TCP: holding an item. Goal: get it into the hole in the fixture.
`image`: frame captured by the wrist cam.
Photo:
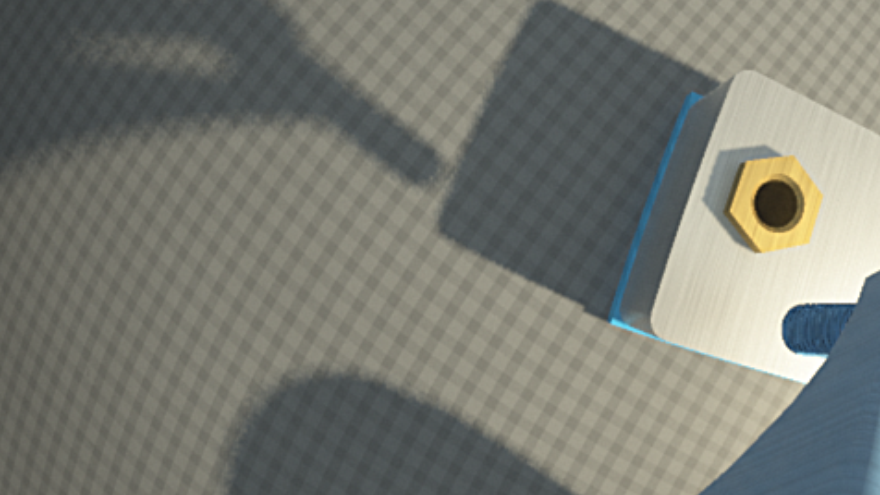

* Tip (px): (801, 329)
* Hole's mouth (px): (778, 203)
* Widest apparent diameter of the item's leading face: 51 px
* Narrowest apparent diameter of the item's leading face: 41 px
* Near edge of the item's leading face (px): (780, 331)
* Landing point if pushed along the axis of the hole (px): (762, 322)
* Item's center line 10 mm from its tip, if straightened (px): (822, 333)

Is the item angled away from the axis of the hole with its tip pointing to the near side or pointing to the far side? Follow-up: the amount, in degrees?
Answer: 9 degrees to the near side

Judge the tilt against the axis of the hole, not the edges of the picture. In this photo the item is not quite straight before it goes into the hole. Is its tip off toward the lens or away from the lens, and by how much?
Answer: Toward the lens, 9°

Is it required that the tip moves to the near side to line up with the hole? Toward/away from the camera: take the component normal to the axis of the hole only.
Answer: No

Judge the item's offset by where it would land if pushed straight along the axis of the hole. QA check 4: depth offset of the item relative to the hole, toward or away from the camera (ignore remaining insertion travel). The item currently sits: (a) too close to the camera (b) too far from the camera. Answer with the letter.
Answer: a
